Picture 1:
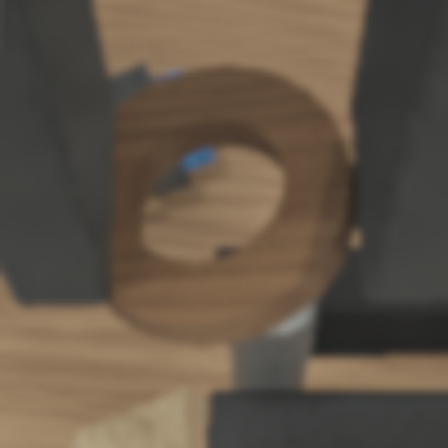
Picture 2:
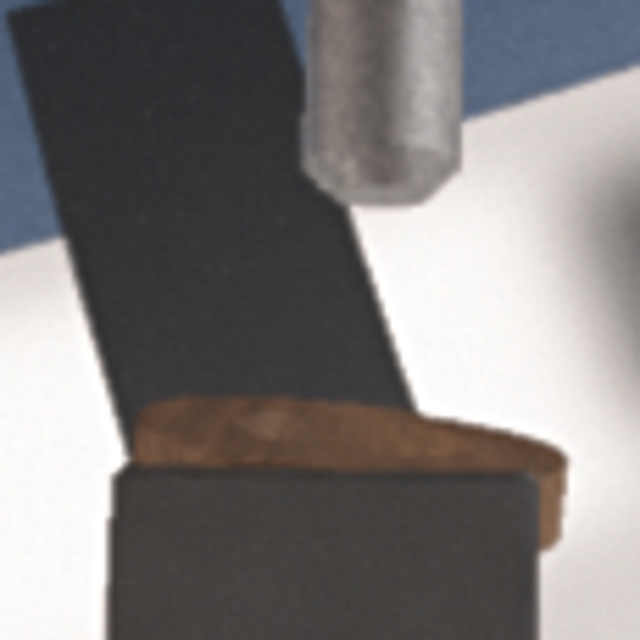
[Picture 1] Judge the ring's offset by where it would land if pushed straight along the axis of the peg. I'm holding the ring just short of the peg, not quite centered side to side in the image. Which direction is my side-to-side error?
Leftward.
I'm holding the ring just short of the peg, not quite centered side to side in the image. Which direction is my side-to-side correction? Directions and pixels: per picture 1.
Rightward.
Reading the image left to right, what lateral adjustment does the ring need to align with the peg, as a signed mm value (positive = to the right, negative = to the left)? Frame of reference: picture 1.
+5.7 mm
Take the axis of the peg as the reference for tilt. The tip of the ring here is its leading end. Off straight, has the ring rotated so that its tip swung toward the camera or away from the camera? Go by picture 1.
Toward the camera
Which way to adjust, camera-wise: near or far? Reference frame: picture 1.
Near.
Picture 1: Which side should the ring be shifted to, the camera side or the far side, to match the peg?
The camera side, 1.8 mm.
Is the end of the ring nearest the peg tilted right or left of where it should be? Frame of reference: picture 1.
right
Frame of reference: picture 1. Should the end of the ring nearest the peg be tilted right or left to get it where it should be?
left
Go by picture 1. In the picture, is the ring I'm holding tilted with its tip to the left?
No
